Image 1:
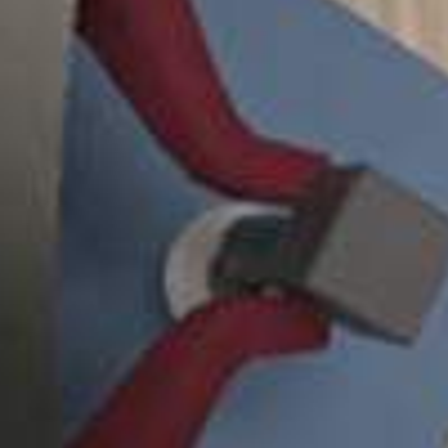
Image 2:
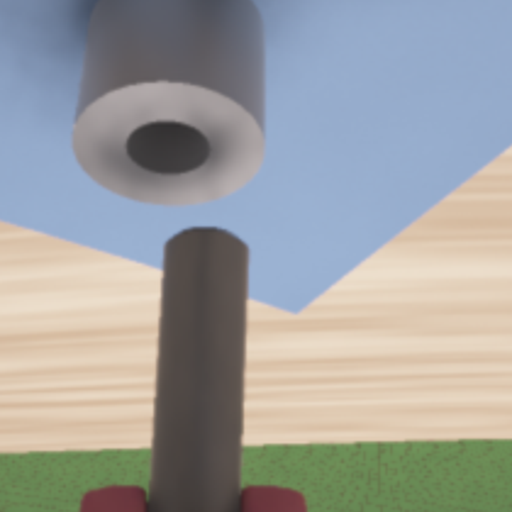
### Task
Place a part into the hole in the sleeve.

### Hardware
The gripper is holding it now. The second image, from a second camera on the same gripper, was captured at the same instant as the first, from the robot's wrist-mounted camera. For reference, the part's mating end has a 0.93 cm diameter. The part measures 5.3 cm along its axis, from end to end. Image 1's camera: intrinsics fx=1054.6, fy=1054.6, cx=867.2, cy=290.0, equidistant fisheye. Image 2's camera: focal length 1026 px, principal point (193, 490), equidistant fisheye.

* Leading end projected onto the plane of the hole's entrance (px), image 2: (210, 155)
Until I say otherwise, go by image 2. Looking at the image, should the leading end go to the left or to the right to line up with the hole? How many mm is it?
Left, 4.9 mm
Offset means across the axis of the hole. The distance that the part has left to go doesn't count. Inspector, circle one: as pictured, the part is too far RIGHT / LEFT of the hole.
Right
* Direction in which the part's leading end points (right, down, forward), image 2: [0.05, -0.98, 0.19]
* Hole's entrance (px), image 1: (236, 279)
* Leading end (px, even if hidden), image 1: (249, 247)
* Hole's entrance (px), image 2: (168, 148)
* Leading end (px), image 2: (206, 240)
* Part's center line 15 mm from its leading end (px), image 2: (200, 371)
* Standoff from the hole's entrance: 12.2 mm
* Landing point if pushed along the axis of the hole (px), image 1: (243, 246)
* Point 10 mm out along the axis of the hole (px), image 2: (163, 217)
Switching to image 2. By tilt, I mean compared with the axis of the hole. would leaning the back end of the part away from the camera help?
no
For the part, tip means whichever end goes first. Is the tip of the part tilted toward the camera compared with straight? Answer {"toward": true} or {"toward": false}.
{"toward": true}
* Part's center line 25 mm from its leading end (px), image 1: (301, 250)
